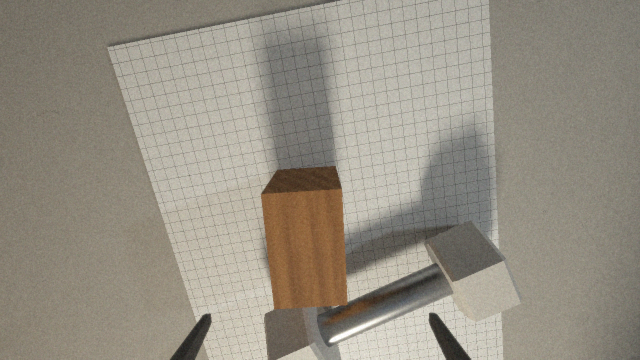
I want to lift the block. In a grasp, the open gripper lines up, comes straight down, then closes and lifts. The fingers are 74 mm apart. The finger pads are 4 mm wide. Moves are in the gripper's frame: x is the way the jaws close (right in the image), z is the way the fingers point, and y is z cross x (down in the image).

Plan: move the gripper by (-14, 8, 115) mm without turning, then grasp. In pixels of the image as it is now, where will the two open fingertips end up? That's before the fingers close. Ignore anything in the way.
(249, 218) and (351, 217)

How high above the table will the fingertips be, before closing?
24 mm

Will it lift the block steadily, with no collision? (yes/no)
yes
